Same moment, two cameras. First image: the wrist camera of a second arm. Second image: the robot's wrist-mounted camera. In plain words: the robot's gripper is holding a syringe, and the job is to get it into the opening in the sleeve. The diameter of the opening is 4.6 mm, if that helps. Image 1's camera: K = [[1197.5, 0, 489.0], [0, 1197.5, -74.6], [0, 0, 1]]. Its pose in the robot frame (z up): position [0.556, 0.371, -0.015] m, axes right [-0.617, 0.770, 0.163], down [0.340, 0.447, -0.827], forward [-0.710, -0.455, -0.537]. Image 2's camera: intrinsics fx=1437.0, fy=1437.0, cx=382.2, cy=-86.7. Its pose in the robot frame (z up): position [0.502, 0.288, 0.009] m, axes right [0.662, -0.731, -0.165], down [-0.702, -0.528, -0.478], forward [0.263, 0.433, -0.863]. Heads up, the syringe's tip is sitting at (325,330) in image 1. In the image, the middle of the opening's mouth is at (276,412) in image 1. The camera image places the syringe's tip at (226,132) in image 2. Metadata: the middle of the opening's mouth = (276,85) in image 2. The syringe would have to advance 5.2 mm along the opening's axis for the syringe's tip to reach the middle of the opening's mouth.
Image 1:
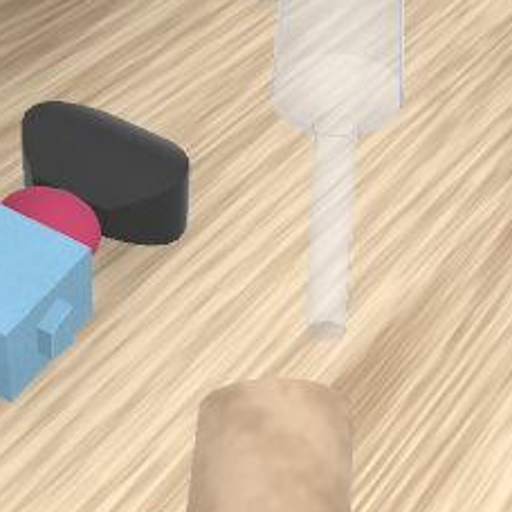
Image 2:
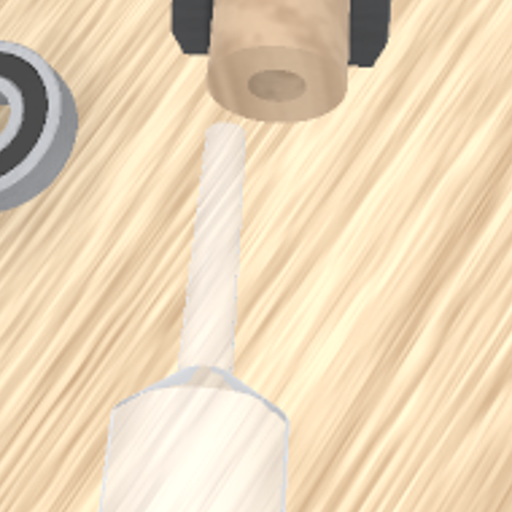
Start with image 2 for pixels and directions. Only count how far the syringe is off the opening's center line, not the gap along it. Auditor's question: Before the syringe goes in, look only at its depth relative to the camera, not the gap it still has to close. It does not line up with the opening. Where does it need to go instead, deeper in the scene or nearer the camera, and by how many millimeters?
Deeper in the scene, 1.3 mm

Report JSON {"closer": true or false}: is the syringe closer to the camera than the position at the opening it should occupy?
{"closer": true}

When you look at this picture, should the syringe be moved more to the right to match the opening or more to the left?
right

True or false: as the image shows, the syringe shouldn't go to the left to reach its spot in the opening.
True
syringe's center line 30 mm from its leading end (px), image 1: (340,23)
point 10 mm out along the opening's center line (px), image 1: (286,284)
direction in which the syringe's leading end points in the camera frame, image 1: [0.05, 0.70, -0.71]
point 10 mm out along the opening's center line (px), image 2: (269,201)
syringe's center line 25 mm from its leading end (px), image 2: (195,474)
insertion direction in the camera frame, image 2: [0.01, -0.77, 0.64]
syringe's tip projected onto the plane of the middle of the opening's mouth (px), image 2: (231,73)
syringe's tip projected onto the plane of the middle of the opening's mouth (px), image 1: (322,400)

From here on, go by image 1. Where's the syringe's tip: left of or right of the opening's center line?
right

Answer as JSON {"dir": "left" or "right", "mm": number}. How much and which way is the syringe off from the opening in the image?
{"dir": "right", "mm": 3.2}

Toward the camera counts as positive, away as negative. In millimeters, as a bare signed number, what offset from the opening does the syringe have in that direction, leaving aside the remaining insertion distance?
2.1

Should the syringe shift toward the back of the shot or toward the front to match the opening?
Toward the back

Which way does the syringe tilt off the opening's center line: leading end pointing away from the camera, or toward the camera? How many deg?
0 deg
